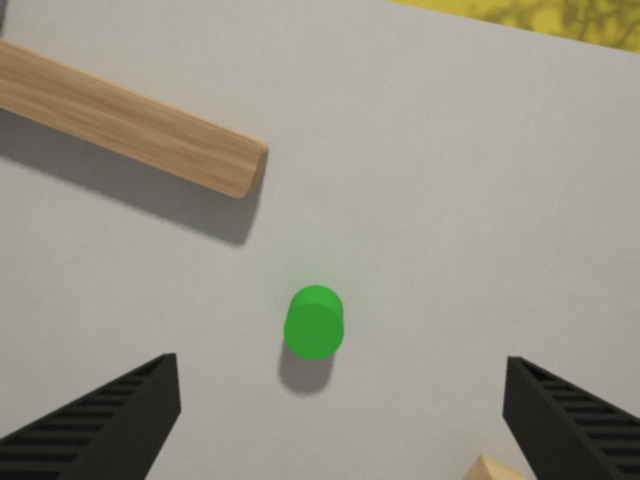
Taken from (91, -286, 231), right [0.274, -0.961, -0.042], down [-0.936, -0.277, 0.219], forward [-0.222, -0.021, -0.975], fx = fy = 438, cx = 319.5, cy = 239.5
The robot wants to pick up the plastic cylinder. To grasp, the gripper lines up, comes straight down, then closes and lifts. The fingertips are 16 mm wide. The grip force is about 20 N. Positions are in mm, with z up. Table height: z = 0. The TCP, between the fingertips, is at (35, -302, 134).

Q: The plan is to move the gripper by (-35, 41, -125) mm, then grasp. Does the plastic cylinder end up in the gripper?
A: No.

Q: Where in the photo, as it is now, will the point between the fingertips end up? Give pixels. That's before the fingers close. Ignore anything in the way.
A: (248, 294)
